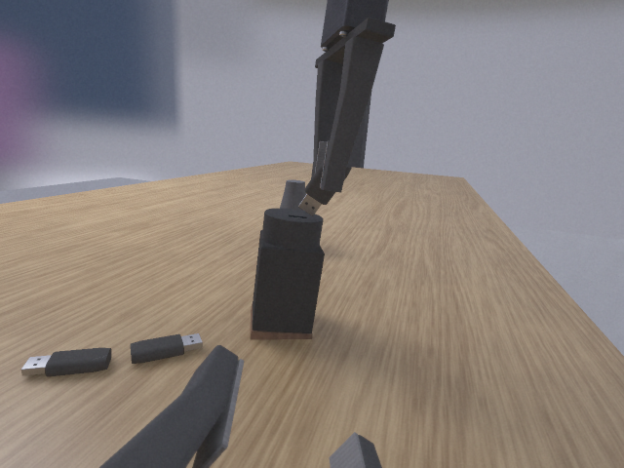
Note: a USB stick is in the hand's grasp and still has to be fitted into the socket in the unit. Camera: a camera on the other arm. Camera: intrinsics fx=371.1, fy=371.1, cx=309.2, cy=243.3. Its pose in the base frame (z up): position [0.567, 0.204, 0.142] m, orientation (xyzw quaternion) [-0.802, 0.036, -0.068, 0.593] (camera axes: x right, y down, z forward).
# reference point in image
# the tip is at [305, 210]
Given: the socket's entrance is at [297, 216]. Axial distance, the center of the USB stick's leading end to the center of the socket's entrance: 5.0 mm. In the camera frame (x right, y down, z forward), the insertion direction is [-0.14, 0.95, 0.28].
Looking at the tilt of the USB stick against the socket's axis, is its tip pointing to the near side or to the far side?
far side

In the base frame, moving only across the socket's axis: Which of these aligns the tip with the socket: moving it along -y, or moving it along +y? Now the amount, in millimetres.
Can't tell exactly from this view: probably between 4 mm -y and 8 mm +y. I'd look again from closer, or from another side.

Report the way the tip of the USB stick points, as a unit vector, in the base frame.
[-0.44, 0.30, -0.85]

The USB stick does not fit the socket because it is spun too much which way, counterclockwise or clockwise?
clockwise

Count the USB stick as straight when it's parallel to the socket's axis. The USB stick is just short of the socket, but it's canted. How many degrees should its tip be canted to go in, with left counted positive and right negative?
-25°

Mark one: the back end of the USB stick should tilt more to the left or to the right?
left

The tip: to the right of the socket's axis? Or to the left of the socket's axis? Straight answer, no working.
right

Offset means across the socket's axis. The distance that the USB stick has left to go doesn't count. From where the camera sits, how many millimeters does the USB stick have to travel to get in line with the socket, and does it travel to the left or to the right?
5 mm, to the left

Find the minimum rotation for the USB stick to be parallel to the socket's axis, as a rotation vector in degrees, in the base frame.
[-18, -22, 1]

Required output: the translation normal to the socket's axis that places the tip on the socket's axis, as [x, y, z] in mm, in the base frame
[-4.9, 0.4, 0.4]

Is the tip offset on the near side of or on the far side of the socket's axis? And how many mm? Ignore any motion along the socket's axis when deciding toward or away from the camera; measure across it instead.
Unclear from this view: probably between 7 mm to the near side and 7 mm to the far side. I'd look again from closer, or from another side.

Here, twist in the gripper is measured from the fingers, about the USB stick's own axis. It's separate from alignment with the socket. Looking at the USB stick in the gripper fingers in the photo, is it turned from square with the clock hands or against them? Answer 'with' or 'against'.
with

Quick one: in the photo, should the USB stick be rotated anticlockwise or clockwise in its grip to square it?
It should be rotated anticlockwise in its grip.
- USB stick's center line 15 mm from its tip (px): [317, 193]
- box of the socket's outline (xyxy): [288, 215, 307, 218]
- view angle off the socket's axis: 78°
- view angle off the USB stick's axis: 66°
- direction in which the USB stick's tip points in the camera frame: [-0.53, 0.71, 0.46]
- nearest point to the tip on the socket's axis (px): [298, 209]
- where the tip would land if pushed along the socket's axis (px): [304, 217]
